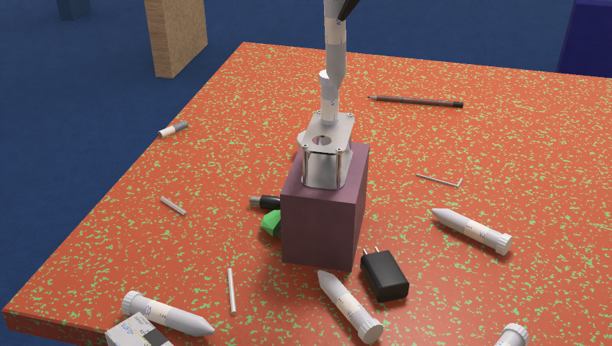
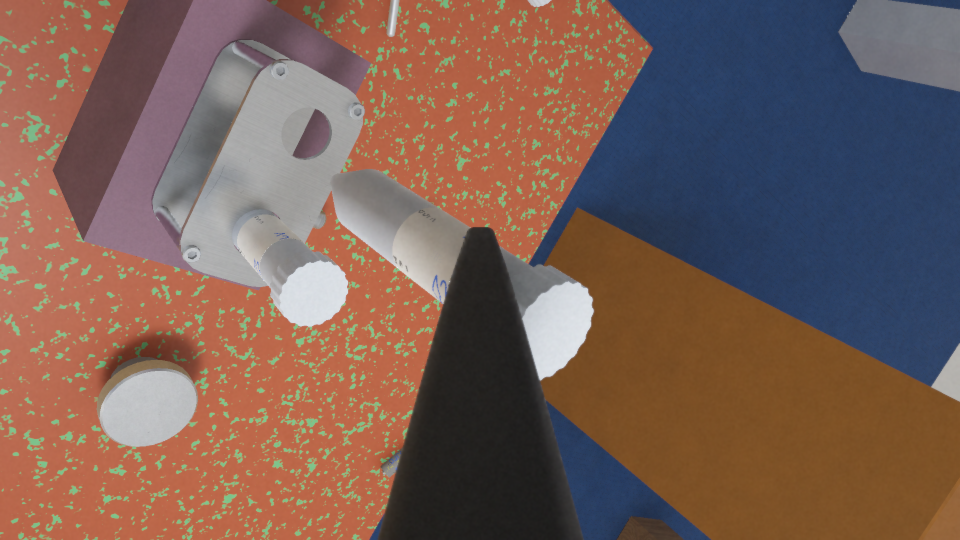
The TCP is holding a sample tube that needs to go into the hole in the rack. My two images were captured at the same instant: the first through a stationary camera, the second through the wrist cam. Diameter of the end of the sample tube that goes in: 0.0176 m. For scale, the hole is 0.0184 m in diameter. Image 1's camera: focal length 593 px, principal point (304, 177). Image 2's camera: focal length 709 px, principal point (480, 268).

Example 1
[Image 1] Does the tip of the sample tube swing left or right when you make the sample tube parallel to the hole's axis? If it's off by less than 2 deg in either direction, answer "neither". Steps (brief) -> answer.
Tip at (336, 88)
50 mm back along its center line: (335, 34)
If it were straight, that would be at (338, 34)
The difference has a component of 3.3 px left
At about 1.19 px/mm, that's 3.3 / 1.19 = 2.8 mm
Its rear end leans asin(2.8 / 50) = 3° that way, so its tip points right
Answer: left
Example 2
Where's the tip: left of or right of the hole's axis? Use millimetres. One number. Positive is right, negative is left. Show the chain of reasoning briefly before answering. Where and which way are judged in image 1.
Tip at (336, 88), hole at (321, 140)
Gap along the axis ≈ 52.4 mm
Pushed straight in, it lands at (335, 139)
Its miss has a component of 13.1 px right
Scale that way ≈ 1.07 px/mm
Offset = 13.1 / 1.07 = 12.2 mm
Answer: 12.2
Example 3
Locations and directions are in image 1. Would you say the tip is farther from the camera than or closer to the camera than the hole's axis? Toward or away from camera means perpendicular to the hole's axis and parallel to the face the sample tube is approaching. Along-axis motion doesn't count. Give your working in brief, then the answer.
Image 1: tip at (336, 88), hole at (321, 140)
Image 2: tip at (337, 181), hole at (307, 134)
Let g be the gap along the axis, d the offset away from image 1's camera, and s the offset to the right in image 1
s ≈ 12.2 mm
In image 1 it looks 46.2 mm out along the axis: 0.86 g + 0.51 d - 0.01 s = 46.2
In image 2 it looks 6.2 mm across the axis (down is positive): 0.95 d + 0.3 s = 6.2
Solving: g = 52.3 mm, d = 2.7 mm
Answer: farther
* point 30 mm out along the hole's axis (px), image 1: (322, 112)
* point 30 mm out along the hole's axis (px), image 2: (344, 159)
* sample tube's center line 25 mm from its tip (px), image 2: (382, 212)
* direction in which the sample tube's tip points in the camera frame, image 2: [-0.60, -0.41, 0.68]
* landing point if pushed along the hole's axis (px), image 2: (271, 132)
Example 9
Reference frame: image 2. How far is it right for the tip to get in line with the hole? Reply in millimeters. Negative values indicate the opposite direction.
12.2
